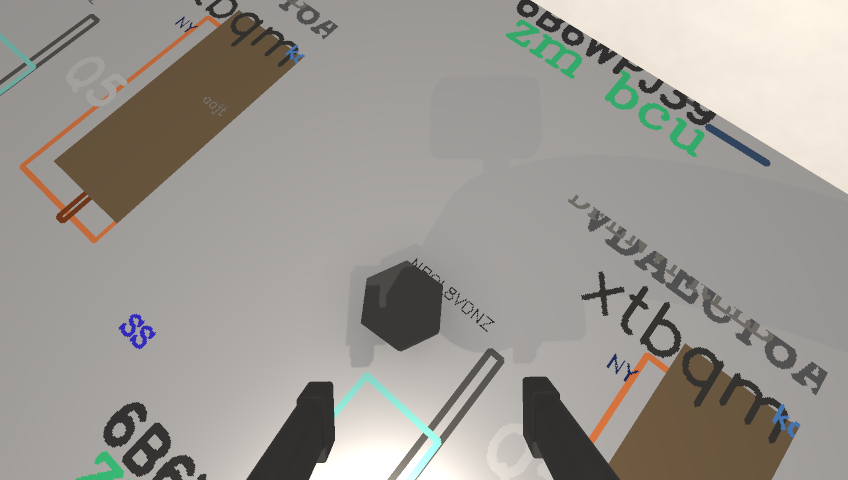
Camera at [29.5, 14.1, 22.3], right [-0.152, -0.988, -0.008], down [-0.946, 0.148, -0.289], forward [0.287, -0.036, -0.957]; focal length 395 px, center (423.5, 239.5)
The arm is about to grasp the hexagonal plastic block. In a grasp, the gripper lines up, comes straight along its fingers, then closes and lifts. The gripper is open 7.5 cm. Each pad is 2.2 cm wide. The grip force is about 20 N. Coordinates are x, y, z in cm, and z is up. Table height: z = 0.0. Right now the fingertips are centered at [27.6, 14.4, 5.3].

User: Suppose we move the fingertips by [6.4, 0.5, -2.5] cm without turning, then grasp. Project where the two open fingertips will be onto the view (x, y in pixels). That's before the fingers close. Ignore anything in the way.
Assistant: [325, 270] and [473, 267]

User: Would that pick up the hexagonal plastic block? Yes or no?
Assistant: Yes
